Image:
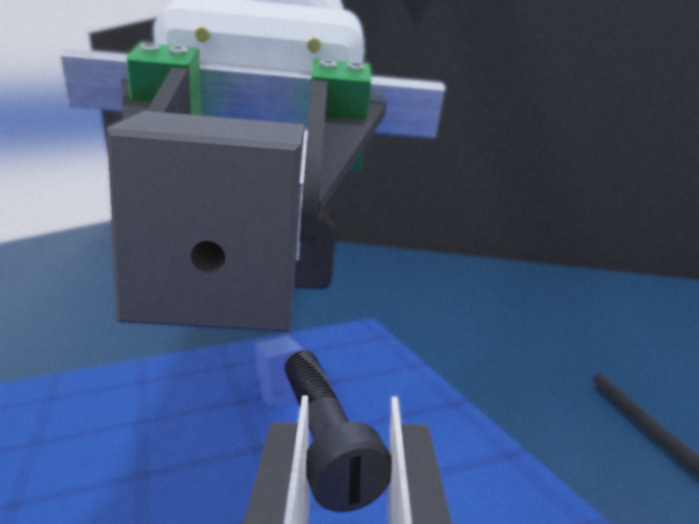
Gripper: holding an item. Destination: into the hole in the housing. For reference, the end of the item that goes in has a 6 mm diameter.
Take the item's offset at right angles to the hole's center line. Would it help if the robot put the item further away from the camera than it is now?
No
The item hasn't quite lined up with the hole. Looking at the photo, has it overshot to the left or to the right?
It has overshot to the right.
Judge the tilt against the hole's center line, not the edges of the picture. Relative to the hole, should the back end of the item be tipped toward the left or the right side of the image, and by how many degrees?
Toward the left side, 15.4 degrees
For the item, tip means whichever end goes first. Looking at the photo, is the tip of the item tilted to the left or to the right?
To the left.
